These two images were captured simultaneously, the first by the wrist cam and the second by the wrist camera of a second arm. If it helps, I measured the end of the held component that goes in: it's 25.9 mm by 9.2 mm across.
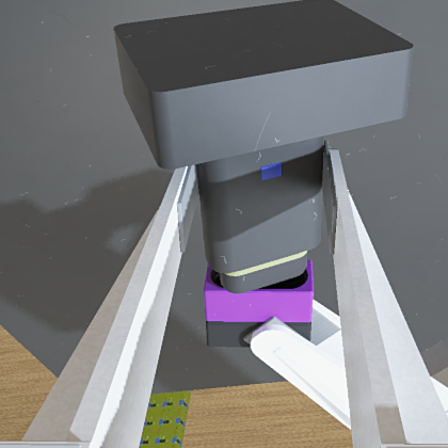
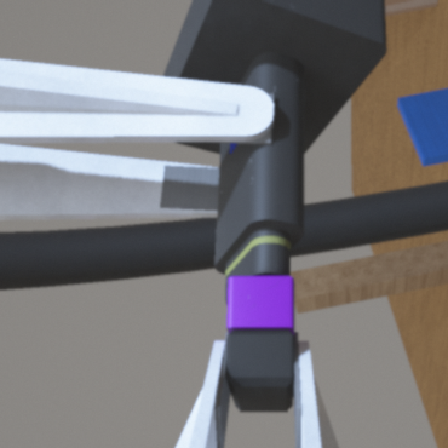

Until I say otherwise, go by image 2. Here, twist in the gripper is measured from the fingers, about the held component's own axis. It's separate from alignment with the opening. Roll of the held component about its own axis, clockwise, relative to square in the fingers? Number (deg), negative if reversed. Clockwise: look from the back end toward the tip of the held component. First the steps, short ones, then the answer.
Across its tip, its midline runs from (238, 289) to (273, 295)
Square in the fingers, that would run from (237, 292) to (274, 293)
So it's rolled about 24° counterclockwise
Answer: -24

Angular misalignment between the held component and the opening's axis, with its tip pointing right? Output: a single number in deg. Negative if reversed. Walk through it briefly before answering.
Tip at (256, 292)
50 mm back along its center line: (260, 112)
If it were straight, that would be at (258, 109)
The difference has a component of 2.7 px right
At about 3.91 px/mm, that's 2.7 / 3.91 = 0.7 mm
Its back end leans asin(0.7 / 50) = 1° that way, so its tip points left
Answer: -1

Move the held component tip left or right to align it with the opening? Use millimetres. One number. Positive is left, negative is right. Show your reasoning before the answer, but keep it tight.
Tip at (256, 292), opening at (263, 300)
Gap along the axis ≈ 1.4 mm
Pushed straight in, it lands at (255, 298)
Its miss has a component of 7.1 px left
Scale that way ≈ 4.26 px/mm
Offset = 7.1 / 4.26 = 1.7 mm
Answer: -1.7

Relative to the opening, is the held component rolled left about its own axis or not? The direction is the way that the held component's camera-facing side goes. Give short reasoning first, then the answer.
Across its tip, its midline runs from (238, 289) to (273, 295)
Matched to the opening, that would run from (237, 292) to (274, 293)
So it's rolled about 24° right
Answer: No

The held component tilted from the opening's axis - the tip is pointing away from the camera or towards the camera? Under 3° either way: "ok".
ok

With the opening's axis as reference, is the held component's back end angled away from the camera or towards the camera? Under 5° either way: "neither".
neither

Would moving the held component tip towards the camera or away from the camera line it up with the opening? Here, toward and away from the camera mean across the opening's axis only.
Away

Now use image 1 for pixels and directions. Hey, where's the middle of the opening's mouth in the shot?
(259, 274)

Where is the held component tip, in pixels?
(264, 274)

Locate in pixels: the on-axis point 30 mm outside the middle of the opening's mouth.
(259, 189)

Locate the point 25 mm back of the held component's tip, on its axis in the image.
(262, 203)

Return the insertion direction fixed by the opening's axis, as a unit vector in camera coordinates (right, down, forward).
[-0.03, 0.86, 0.50]

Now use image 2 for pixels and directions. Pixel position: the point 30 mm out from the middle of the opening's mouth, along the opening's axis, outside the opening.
(263, 187)

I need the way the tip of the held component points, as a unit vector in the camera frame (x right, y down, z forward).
[-0.01, 0.95, -0.30]

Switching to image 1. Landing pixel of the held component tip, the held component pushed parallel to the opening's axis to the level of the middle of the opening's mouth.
(264, 278)

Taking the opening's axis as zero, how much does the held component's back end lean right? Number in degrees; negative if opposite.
-2

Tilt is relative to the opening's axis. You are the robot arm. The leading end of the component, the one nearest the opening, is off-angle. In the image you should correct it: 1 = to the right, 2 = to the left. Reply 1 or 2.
2
